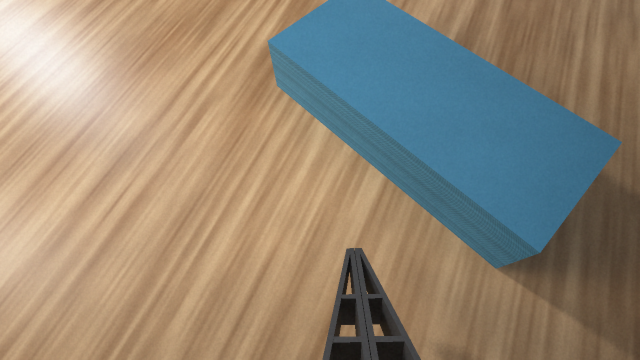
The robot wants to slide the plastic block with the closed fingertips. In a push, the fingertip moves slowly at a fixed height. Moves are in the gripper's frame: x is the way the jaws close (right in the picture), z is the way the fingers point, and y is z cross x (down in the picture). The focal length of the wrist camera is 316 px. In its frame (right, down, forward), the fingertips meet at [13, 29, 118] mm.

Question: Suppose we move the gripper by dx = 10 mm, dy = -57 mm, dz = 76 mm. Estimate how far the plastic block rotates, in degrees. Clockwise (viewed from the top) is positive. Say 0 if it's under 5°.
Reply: 23

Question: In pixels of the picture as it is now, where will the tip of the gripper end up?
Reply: [363, 64]

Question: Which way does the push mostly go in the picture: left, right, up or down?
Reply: up

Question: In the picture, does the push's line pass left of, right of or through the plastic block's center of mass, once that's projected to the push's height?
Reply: Left of it
